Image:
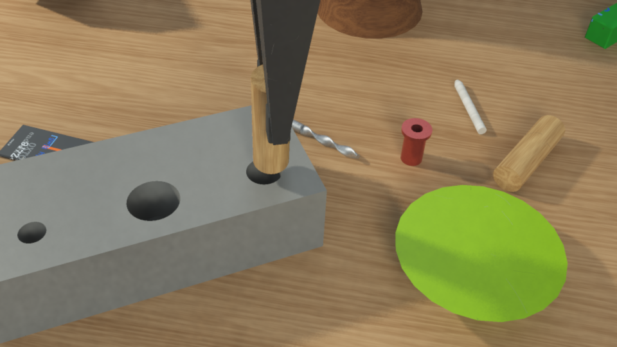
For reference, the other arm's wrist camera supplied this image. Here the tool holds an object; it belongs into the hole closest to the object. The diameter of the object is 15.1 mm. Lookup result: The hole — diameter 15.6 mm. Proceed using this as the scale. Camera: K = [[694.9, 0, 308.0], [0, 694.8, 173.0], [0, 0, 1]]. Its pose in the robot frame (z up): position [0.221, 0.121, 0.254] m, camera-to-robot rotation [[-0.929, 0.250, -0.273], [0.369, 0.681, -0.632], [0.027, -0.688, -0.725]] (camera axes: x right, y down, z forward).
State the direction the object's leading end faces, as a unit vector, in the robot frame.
[-0.03, -0.13, -0.99]

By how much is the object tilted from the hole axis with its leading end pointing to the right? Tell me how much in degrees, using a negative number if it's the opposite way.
-1

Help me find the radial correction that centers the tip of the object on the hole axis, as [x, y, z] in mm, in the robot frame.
[2.9, -0.6, 0.0]

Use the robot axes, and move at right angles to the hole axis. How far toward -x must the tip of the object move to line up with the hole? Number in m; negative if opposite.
-0.0029

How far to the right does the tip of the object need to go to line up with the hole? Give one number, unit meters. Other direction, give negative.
-0.0030

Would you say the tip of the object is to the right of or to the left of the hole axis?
Right
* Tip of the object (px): [271, 159]
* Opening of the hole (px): [264, 171]
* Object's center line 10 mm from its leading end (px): [271, 144]
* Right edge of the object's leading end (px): [288, 159]
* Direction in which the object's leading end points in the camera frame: [-0.05, 0.59, 0.81]
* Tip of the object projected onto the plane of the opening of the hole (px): [271, 170]
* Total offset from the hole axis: 0.0030 m
